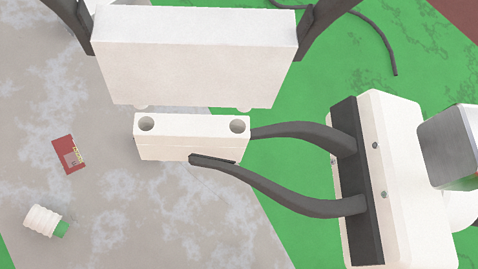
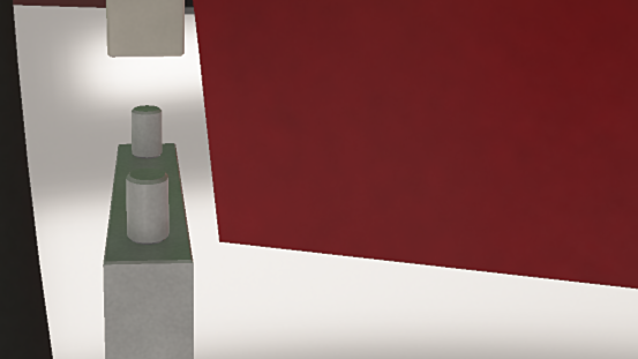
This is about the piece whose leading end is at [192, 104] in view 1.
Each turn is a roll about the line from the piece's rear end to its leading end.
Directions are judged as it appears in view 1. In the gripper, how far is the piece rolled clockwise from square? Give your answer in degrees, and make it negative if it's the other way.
0
